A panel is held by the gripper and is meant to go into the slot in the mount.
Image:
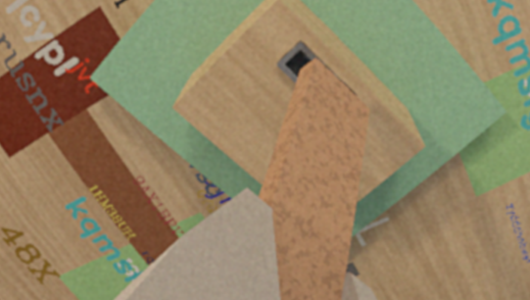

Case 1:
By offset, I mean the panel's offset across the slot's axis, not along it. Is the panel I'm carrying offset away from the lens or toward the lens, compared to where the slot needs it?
It's offset toward the lens.

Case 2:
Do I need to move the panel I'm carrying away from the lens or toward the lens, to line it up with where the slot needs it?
I need to move it away from the lens.

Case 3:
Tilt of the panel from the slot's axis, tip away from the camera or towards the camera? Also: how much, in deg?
14° towards

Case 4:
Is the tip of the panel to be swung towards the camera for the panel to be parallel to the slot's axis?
No

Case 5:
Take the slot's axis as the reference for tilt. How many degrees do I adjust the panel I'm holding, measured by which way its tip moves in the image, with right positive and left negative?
-13°

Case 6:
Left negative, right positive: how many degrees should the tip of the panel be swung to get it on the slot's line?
-13°
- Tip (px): (335, 88)
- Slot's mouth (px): (318, 82)
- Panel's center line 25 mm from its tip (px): (324, 139)
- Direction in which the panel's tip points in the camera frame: [0.18, -0.67, 0.72]
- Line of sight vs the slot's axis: 19°
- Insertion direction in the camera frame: [0.00, -0.45, 0.89]
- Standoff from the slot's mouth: 20.1 mm
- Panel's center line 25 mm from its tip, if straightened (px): (341, 119)
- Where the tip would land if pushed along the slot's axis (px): (332, 69)
